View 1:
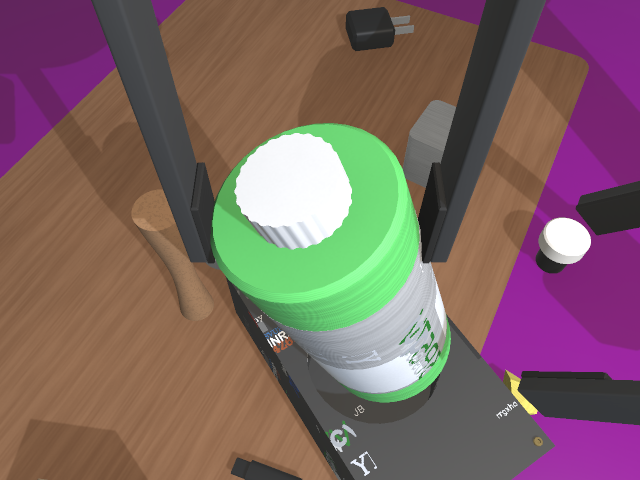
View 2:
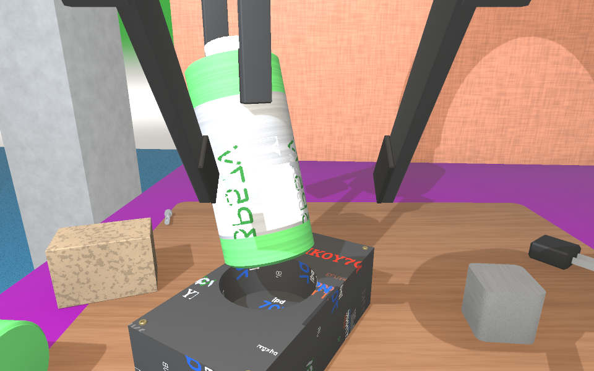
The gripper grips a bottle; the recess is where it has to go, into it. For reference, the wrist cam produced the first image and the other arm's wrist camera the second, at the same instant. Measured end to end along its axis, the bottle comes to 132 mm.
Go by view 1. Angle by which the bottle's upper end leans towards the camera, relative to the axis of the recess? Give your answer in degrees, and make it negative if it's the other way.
+9
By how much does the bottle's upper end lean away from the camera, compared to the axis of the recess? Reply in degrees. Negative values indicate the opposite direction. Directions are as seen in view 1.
-9
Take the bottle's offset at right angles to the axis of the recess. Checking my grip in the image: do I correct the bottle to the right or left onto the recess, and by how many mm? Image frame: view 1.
Left, 3.8 mm
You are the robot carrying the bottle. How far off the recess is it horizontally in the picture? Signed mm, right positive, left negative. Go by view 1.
+3.8 mm
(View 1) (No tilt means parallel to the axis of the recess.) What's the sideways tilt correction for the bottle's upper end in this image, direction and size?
Right, 15°
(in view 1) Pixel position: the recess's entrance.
[373, 355]
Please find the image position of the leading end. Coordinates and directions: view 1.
[386, 339]
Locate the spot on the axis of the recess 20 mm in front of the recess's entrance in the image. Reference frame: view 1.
[377, 339]
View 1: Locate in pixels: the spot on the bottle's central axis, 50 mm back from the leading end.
[360, 297]
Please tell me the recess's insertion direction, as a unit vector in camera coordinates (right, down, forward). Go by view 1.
[0.00, 0.53, 0.85]
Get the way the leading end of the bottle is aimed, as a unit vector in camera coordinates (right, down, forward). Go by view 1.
[0.30, 0.45, 0.84]
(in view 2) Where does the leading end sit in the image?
[270, 254]
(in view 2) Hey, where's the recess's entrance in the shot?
[268, 279]
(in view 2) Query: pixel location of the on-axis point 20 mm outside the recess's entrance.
[268, 252]
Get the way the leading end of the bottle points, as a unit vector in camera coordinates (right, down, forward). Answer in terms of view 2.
[0.19, 0.98, 0.08]
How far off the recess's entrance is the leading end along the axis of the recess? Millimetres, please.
20.8 mm
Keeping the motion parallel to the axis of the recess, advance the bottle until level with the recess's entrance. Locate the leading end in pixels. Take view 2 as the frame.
[271, 282]
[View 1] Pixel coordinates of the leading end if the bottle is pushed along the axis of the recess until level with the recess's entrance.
[382, 355]
